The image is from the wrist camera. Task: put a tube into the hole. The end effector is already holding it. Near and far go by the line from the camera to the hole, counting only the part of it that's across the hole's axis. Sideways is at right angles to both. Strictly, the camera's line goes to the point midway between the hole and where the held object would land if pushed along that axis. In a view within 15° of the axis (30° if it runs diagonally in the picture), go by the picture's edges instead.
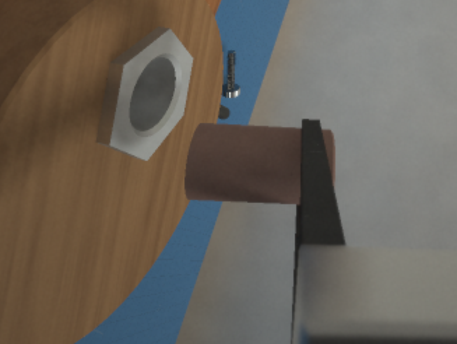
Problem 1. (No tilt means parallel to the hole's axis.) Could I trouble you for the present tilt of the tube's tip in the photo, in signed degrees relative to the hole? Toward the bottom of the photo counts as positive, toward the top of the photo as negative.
+9°

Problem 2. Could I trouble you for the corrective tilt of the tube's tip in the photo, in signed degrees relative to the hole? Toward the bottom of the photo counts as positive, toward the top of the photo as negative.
-9°

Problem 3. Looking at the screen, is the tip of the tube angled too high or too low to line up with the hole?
Too low

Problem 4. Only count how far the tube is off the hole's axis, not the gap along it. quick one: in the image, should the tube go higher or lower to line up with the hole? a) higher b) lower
a

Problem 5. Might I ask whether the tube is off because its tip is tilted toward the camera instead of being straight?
Yes

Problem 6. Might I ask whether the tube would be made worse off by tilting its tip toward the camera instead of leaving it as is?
Yes

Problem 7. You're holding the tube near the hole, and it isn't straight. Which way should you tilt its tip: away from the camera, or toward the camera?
away

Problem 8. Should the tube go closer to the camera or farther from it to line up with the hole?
Farther

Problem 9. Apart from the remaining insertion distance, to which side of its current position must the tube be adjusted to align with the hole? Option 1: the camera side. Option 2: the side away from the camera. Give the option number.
2

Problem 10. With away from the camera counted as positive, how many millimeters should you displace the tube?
2.1 mm
